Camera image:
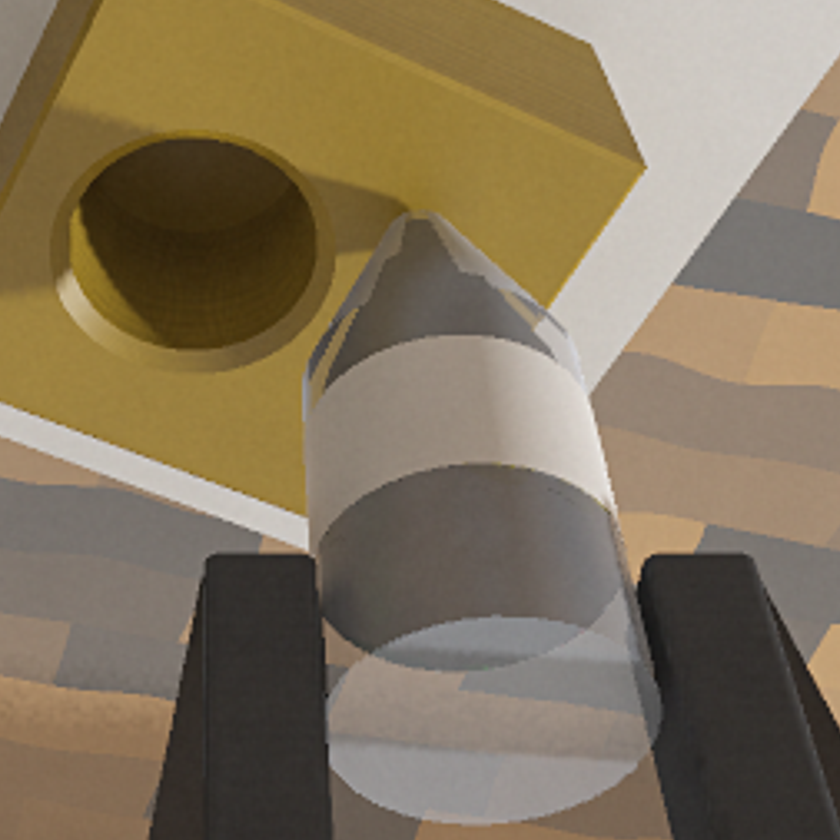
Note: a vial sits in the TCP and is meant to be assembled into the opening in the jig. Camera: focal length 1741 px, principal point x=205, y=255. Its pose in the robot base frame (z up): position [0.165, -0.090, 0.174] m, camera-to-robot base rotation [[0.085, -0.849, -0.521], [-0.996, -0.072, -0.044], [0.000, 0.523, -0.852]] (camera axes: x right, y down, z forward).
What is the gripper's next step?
Swing the vial's tail end 7 degrees toward the camera, pivoting on its tip. Move the vial 22.0 mm left and 1.2 mm away from the camera. Then guide it straight in.

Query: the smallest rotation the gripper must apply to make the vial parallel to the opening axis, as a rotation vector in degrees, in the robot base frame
[0, 7, 0]

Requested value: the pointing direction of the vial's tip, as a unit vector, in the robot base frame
[0.12, 0.00, -0.99]

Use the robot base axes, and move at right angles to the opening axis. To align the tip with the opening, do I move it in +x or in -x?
-x

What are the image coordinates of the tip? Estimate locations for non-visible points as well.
x=418, y=234

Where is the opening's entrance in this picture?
x=193, y=257

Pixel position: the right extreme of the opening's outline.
x=318, y=245

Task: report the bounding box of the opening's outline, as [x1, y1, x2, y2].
[67, 146, 318, 360]

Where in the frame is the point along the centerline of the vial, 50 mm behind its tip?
x=478, y=650

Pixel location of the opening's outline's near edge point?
x=178, y=146

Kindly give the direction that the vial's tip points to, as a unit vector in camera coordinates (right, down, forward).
[0.01, -0.63, 0.78]

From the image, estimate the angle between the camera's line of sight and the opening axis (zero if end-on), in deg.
32 degrees

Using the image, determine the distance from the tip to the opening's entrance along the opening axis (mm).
1.6 mm

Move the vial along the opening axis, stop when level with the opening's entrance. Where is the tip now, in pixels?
x=416, y=225

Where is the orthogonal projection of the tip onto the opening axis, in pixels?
x=192, y=266

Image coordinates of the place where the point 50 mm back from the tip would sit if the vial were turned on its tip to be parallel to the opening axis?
x=490, y=590
